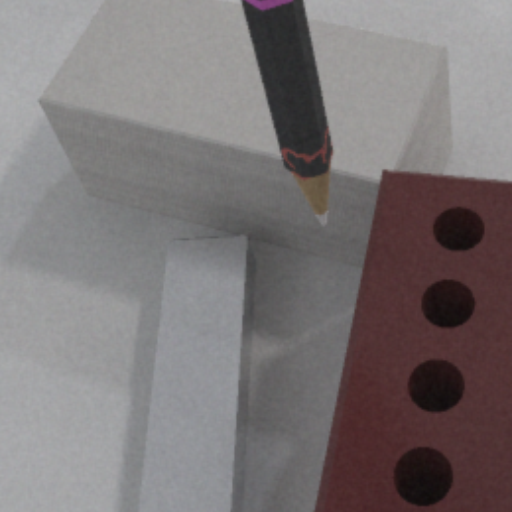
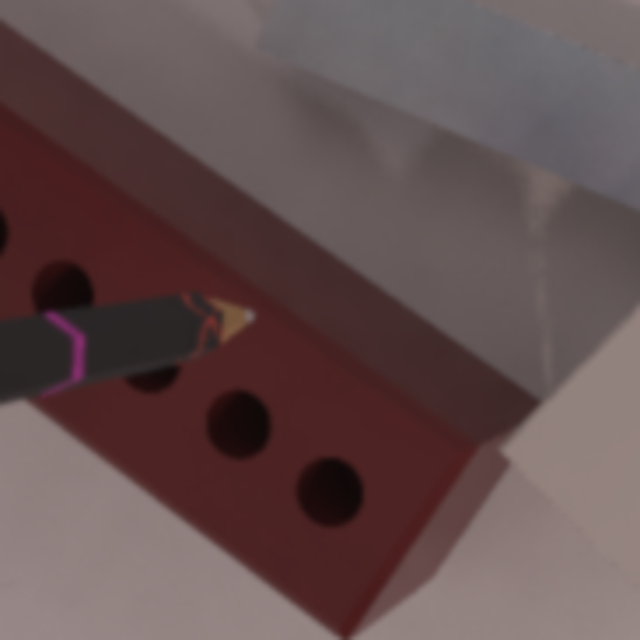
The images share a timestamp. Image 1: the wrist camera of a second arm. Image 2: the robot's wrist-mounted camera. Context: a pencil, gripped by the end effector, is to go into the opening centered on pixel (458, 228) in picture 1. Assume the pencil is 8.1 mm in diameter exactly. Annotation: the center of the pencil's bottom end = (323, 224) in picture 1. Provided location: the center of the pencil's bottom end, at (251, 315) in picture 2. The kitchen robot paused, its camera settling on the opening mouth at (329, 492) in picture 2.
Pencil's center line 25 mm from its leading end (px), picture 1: (304, 137)
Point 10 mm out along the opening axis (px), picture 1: (457, 200)
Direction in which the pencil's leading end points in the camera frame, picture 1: [0.07, 0.62, 0.78]
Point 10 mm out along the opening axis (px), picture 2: (307, 503)
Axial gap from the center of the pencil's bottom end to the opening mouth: 24.6 mm
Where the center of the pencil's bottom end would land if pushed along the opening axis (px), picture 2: (311, 303)
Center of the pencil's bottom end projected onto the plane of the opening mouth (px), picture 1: (339, 293)

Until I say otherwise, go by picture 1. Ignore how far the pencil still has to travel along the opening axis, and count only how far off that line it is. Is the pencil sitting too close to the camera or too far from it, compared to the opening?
Too close

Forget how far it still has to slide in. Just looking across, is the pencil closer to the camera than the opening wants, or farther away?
closer
